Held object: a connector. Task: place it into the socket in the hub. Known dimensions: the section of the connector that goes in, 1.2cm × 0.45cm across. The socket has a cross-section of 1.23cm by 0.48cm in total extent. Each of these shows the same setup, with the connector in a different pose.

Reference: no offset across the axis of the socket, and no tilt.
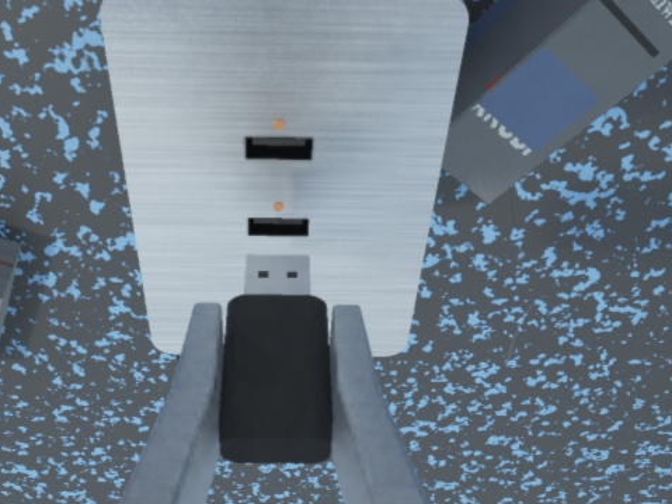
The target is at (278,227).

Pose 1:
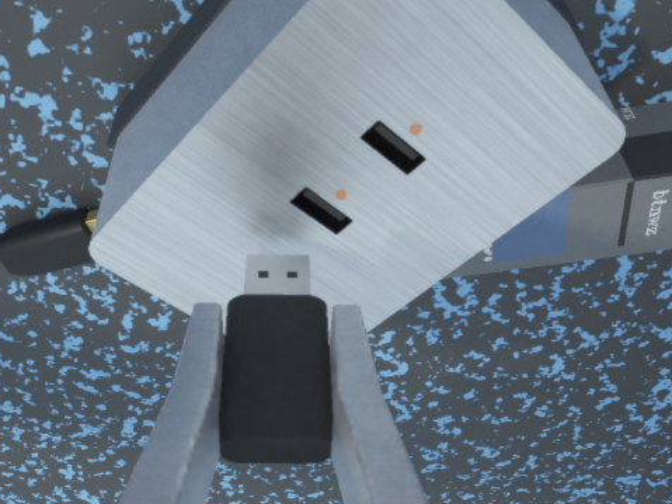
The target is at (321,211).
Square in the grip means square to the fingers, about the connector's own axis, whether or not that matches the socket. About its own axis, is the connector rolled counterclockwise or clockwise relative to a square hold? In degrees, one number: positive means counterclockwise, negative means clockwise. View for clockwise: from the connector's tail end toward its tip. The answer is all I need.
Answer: 0
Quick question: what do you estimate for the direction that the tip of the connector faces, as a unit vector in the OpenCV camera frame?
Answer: [-0.01, -0.72, 0.69]

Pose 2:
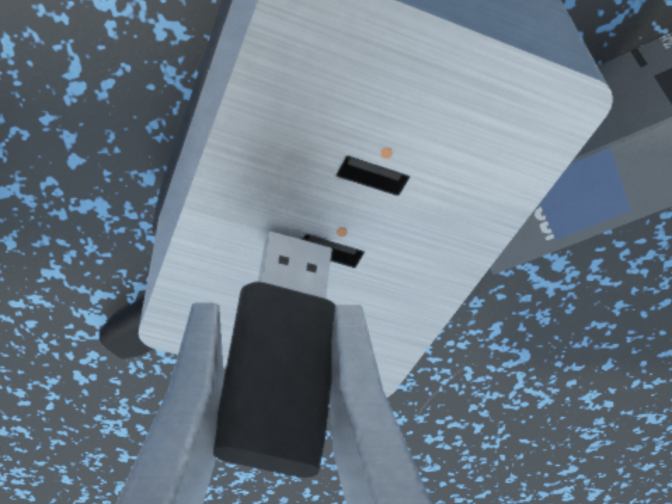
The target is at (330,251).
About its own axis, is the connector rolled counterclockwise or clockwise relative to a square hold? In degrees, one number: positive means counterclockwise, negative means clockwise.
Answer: -15
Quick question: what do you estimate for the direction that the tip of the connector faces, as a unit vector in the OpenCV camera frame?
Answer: [0.12, -0.85, 0.51]
